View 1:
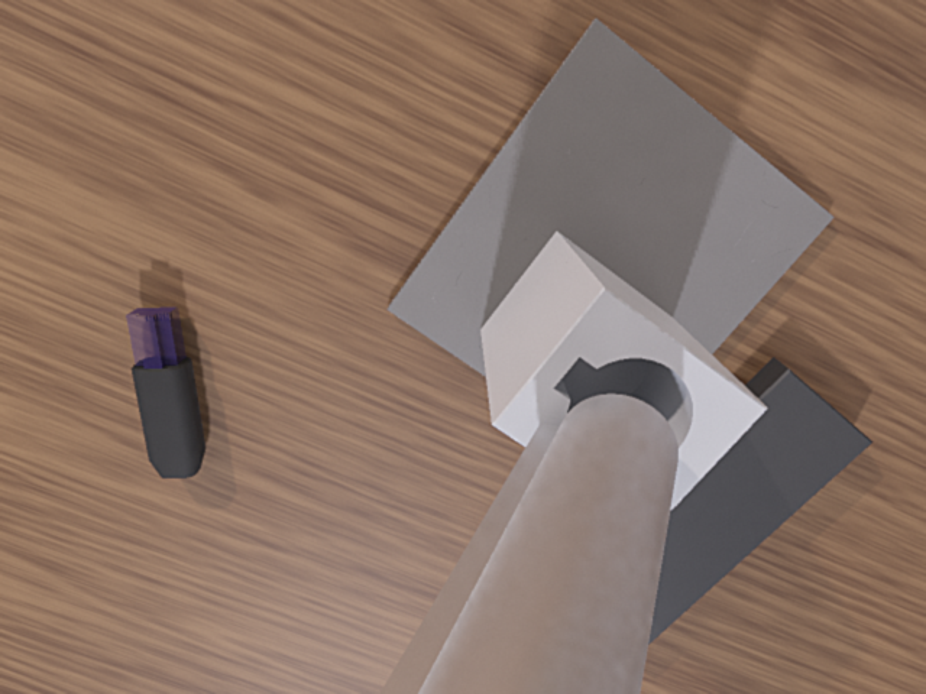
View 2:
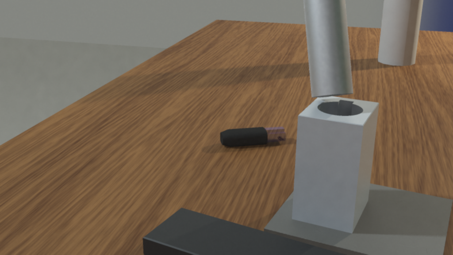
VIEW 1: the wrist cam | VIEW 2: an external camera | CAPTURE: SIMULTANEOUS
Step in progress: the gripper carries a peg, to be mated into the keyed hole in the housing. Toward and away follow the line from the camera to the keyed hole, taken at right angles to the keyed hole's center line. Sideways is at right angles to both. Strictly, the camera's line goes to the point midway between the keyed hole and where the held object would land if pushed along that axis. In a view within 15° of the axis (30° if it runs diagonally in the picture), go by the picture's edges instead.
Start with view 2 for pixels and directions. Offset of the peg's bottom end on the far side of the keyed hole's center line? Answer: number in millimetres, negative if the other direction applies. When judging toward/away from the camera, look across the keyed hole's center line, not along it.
2.1
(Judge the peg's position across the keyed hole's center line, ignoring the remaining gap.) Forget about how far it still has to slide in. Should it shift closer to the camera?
Yes
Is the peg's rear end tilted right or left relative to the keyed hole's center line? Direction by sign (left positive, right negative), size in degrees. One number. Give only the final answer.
9.6
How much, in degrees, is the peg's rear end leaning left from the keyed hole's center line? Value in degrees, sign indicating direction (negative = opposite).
9.6
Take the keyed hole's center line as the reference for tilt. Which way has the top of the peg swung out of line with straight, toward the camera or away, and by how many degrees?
Away from the camera, 19.0°
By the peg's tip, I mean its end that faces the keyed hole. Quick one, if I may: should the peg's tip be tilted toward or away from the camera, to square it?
Away
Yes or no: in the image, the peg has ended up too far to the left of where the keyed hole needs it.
Yes
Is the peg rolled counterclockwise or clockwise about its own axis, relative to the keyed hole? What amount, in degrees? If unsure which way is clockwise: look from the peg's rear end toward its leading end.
36.0 degrees counterclockwise
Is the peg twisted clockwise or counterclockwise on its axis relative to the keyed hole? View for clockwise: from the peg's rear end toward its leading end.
counterclockwise
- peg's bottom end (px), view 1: (616, 449)
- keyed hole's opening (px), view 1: (629, 417)
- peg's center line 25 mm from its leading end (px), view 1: (591, 522)
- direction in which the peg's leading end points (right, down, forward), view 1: [0.35, -0.33, 0.88]
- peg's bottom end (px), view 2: (332, 95)
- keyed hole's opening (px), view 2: (340, 108)
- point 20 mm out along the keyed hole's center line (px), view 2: (343, 72)
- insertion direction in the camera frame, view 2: [-0.01, 0.94, 0.35]
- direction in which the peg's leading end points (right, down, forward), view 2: [0.09, 1.00, 0.00]
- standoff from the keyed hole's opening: 6.5 mm
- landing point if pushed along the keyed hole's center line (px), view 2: (331, 106)
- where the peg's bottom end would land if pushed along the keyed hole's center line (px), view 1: (609, 433)
